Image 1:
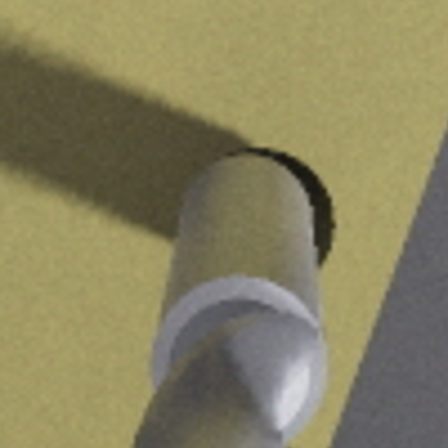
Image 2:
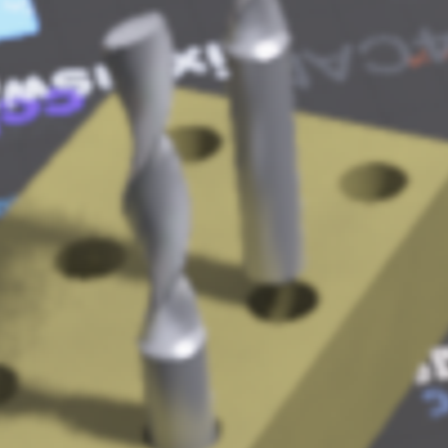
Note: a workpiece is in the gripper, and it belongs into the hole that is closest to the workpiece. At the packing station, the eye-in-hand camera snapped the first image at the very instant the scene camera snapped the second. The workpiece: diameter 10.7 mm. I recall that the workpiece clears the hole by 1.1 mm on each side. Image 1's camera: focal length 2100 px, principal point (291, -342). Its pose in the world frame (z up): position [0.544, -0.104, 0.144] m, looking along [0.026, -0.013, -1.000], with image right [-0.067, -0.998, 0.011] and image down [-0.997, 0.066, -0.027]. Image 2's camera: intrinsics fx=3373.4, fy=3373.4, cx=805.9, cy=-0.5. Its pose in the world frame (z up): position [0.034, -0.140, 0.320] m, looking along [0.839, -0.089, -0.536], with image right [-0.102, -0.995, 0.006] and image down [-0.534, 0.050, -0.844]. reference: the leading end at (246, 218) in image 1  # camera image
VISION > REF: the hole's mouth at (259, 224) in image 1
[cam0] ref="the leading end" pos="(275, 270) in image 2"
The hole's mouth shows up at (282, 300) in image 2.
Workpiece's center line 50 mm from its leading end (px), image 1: (238, 385)
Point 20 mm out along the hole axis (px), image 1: (257, 288)
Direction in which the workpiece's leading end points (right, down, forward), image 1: [-0.01, 0.07, 1.00]
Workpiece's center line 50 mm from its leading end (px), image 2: (253, 18)
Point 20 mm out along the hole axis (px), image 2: (273, 206)
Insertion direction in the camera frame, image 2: [-0.01, 0.84, 0.54]
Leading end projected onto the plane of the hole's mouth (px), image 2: (277, 294)
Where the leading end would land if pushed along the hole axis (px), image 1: (246, 203)
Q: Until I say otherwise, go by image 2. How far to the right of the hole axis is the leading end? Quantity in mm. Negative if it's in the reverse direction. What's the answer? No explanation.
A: -0.8
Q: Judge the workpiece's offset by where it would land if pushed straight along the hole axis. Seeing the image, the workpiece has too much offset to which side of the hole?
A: The left
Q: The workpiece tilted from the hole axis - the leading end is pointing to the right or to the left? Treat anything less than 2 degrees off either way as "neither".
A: neither
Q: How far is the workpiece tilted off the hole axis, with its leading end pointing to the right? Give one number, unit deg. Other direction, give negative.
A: 0
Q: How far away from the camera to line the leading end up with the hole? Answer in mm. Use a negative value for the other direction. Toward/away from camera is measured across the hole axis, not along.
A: -1.9
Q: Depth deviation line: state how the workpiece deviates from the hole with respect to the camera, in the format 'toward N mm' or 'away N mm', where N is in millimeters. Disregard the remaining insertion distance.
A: away 1.9 mm
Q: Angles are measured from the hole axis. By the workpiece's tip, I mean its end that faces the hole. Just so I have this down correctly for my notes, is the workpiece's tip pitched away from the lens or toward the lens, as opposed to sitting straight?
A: Toward
